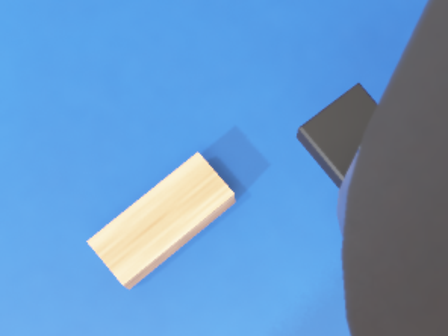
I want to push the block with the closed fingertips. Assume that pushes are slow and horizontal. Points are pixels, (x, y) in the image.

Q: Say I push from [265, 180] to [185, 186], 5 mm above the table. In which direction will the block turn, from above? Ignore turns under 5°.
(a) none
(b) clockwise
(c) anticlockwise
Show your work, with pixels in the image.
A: In the image, it goes mostly left.
The center of mass is at [163, 221].
The push's line passes above the center of mass.
Pushing left, above the center of mass, turns it counterclockwise.
Answer: c
